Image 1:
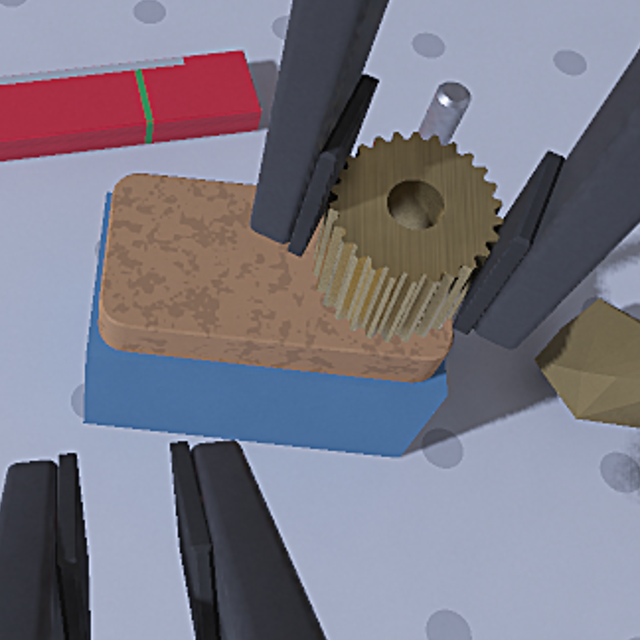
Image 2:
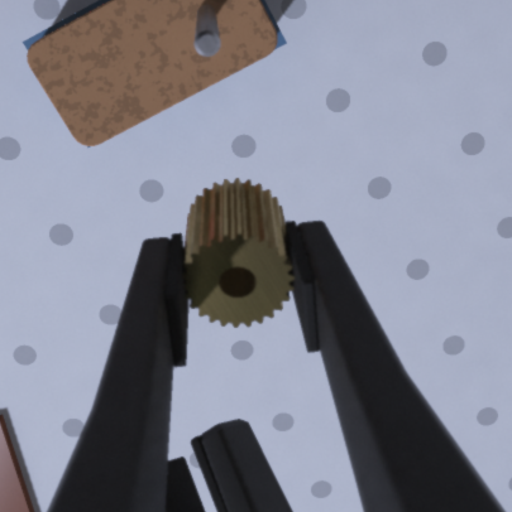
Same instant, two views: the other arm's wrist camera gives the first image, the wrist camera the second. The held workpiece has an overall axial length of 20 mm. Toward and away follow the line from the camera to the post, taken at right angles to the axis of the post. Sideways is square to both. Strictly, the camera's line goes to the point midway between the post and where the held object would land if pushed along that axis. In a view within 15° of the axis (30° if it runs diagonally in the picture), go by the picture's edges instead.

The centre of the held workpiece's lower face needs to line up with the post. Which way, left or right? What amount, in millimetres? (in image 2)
2.4 mm left
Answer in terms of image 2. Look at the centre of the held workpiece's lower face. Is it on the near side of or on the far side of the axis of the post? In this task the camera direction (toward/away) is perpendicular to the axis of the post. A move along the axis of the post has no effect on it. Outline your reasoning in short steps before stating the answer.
Image 2: leading end at (235, 221), post at (207, 44)
Image 1: leading end at (388, 271), post at (455, 92)
Let g be the gap along the axis, d the offset away from image 2's camera, and s the offset to the right in image 2
s ≈ 2.4 mm
In image 2 it looks 38.0 mm out along the axis: 0.16 g + 0.99 d - 0.06 s = 38.0
In image 1 it looks -25.9 mm out along the axis: 0.67 g - 0.74 d = -25.9
Solving: g = 3.3 mm, d = 38.0 mm
Answer: Far side
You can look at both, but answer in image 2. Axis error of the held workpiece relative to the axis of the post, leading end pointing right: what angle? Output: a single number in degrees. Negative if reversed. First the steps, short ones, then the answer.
Leading end at (235, 221)
20 mm back along its center line: (237, 280)
If it were straight, that would be at (241, 268)
The difference has a component of 4.8 px left
At about 5.47 px/mm, that's 4.8 / 5.47 = 0.9 mm
Its rear end leans asin(0.9 / 20) = 3° that way, so its leading end points right
Answer: 3
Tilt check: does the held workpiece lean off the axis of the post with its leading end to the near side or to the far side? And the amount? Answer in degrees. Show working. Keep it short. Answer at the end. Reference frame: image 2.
If it were straight, the held workpiece would be seen about 25° from end-on
It's seen about 33° from end-on
Its rear end leans 33 - 25 = 8° to the far side, so its leading end points to the near side
Answer: 8 deg to the near side
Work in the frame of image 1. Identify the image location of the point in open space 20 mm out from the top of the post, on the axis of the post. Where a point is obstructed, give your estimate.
(497, 6)
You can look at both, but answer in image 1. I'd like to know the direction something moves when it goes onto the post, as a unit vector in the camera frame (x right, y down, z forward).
[-0.04, 0.53, 0.84]
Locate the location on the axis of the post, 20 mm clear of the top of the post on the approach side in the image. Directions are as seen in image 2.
(208, 62)
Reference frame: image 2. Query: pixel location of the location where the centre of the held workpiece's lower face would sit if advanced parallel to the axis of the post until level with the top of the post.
(235, 214)
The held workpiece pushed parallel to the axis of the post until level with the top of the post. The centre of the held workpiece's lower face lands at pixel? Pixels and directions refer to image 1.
(382, 283)
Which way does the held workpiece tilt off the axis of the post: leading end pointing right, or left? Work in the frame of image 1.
Right
